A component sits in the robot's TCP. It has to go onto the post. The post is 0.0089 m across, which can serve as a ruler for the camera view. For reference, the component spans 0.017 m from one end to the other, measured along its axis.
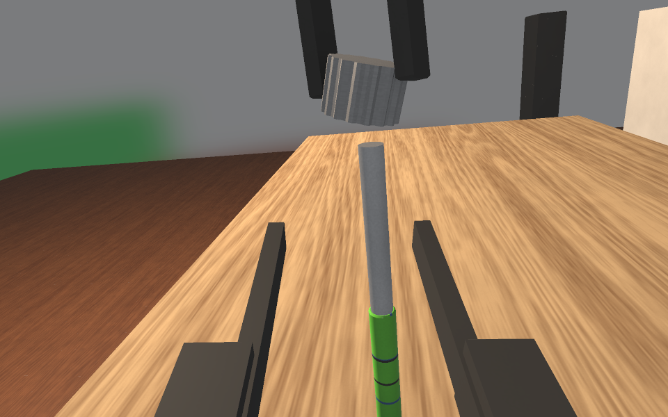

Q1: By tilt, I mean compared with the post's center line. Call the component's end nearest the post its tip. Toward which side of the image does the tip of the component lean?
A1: Left
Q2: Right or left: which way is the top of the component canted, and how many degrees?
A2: Right, 14.0 degrees
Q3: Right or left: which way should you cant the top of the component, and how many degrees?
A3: Left, 14.0 degrees
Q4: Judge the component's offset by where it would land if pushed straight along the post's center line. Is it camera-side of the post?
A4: Yes.
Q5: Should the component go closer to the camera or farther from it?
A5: Farther
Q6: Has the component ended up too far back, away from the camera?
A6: No
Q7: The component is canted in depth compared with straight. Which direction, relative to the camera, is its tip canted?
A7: Away from the camera
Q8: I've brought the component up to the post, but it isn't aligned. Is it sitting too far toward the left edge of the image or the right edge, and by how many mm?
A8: The left edge, 3 mm
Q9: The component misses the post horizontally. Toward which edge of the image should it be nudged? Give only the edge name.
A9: right
